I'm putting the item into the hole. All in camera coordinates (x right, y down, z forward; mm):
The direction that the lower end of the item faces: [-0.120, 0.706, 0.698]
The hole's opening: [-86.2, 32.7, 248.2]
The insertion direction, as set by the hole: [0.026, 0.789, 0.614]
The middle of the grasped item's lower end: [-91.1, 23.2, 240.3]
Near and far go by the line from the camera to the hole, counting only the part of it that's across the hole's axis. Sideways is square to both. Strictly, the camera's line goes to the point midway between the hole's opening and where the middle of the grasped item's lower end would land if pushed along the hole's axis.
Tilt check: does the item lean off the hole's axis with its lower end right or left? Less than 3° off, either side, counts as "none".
Left
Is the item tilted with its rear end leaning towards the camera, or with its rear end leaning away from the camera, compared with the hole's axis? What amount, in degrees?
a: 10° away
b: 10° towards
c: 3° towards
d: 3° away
b
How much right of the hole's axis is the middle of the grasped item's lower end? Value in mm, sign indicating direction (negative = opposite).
-4
